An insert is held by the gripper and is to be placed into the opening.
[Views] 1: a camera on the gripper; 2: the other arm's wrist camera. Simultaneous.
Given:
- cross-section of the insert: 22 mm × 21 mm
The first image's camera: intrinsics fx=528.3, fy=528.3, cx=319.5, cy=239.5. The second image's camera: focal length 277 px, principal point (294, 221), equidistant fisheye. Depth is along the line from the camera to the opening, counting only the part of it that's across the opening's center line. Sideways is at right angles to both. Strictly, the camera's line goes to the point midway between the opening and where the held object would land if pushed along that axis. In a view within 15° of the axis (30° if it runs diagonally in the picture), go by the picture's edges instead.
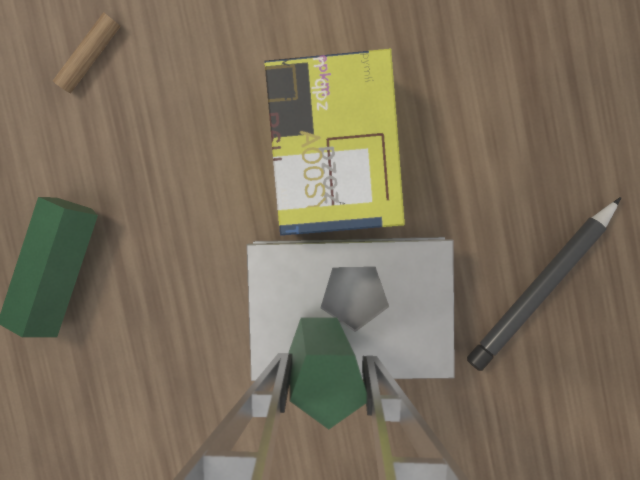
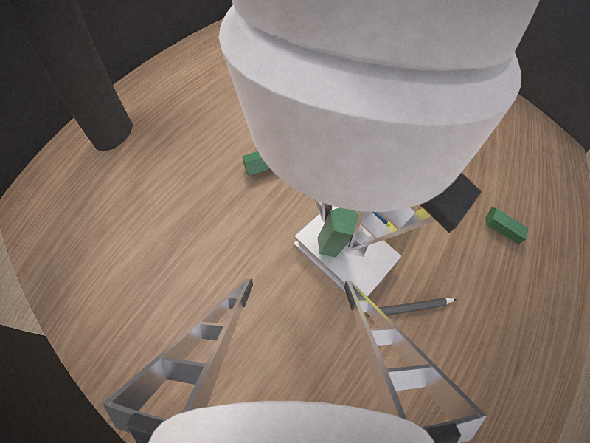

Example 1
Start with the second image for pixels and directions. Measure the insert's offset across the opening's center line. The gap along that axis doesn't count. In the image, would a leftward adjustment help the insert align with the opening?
No
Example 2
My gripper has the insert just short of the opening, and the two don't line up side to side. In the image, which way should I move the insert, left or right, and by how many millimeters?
Right, 18.4 mm
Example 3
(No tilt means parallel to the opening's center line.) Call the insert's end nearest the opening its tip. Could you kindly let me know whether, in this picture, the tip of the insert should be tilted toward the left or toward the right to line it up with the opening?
The tip should be tilted toward the right.
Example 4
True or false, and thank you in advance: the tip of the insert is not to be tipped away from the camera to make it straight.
True
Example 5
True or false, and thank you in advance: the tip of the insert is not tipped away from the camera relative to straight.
False
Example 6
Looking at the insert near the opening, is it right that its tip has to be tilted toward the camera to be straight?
Yes
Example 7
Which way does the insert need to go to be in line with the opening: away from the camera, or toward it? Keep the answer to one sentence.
It needs to go away from the camera.
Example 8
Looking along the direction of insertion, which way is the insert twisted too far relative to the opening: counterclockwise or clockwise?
clockwise
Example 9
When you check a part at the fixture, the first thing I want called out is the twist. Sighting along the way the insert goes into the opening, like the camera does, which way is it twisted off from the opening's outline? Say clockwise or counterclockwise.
clockwise
